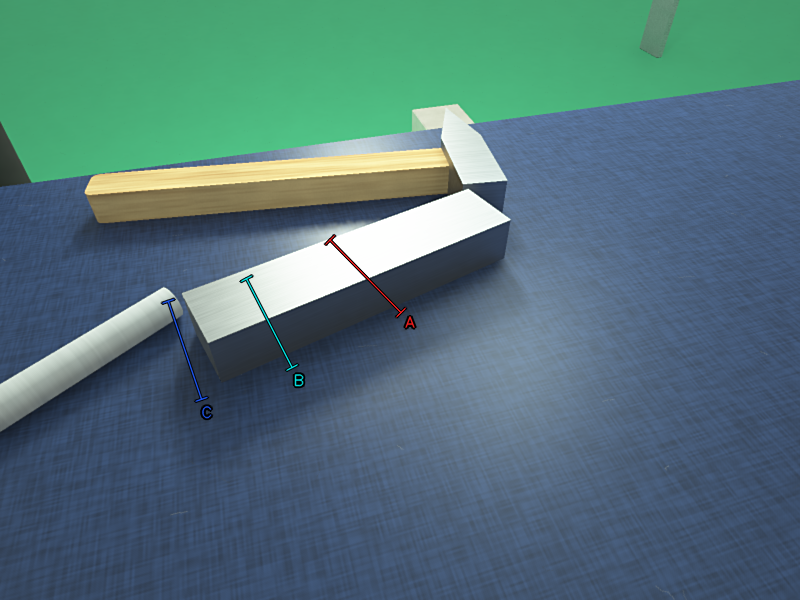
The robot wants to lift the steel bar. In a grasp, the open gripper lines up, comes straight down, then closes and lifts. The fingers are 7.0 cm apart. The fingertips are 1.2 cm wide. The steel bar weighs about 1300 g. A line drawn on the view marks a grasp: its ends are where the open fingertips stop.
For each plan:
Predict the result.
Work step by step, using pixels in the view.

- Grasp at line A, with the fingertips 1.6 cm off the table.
Open fingertips: (330, 240) and (400, 312)
Way in: clear.
The fingers overlap it by 1.1 cm from their tips.
Width at the pads: 3.7 cm
Once gripped, the pads press on it head-on.
Weight: about 1300 g
Center of mass: (360, 273), 0.0 cm horizontally from the middle of where it's gripped
The pads can hold that.
Answer: It's held firmly, and lifts cleanly.
